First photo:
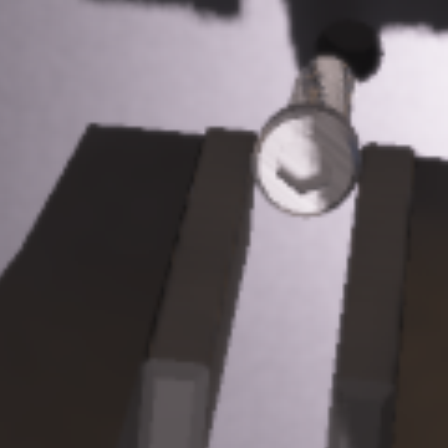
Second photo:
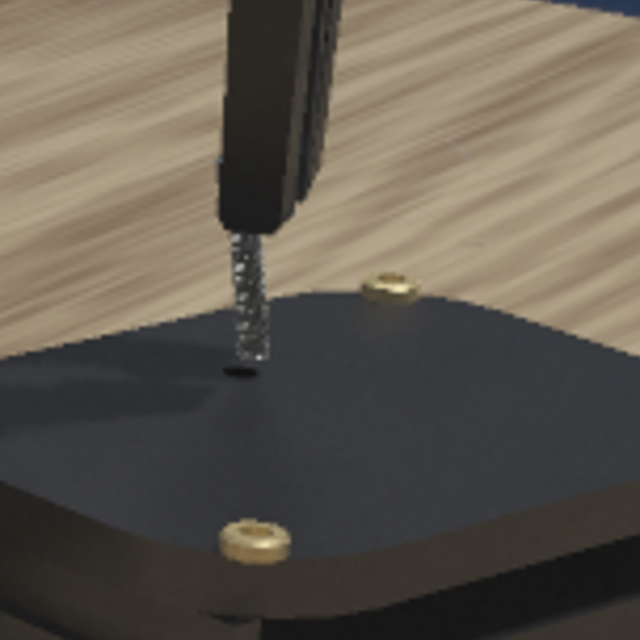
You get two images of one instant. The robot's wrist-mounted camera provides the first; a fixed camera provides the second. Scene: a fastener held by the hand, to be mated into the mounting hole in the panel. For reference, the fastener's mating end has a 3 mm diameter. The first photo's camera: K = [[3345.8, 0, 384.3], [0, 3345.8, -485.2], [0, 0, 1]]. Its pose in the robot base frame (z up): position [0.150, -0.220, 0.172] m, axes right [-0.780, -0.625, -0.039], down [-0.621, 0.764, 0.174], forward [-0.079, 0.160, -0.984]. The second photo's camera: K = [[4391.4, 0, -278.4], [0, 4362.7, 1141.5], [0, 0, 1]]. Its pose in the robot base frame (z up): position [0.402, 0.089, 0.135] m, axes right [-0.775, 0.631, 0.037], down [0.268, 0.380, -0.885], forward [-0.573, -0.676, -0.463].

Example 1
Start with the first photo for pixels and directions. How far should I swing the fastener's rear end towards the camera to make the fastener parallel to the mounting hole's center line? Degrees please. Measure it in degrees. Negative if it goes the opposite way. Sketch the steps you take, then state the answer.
If it were straight, the fastener would be seen about 20° from end-on
It's seen about 11° from end-on
Its rear end leans 20 - 11 = 9° closer to the camera, so its tip points farther from the camera
Answer: -9
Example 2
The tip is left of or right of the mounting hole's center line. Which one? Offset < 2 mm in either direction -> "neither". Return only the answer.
neither
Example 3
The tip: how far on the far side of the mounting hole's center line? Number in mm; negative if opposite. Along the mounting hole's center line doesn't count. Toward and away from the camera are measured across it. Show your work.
The first photo: tip at (325, 86), mounting hole at (349, 52)
The second photo: tip at (253, 357), mounting hole at (240, 372)
Let g be the gap along the axis, d the offset away from the first photo's camera, and s the offset to the right in the first photo
s ≈ -0.9 mm
In the first photo it looks 1.7 mm out along the axis: 0.33 g + 0.94 d + 0.01 s = 1.7
In the second photo it looks 1.4 mm out along the axis: 0.96 g - 0.07 d + 0.29 s = 1.4
Solving: g = 1.8 mm, d = 1.2 mm
Answer: 1.2
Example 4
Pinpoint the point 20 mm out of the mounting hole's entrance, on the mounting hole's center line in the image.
(326, 207)
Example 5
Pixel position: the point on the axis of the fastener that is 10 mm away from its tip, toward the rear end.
(315, 127)
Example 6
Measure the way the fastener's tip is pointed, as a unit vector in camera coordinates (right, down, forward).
[0.03, -0.02, 1.00]
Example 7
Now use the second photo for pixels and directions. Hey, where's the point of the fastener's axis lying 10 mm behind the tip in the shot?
(246, 247)
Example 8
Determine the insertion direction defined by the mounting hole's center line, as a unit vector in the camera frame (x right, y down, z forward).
[-0.04, 0.89, 0.46]
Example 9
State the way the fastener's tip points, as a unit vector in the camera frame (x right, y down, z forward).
[0.12, 0.90, 0.42]
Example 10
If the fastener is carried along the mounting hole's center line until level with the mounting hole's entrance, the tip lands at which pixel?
(251, 376)
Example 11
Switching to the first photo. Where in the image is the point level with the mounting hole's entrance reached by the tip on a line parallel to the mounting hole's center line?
(327, 73)
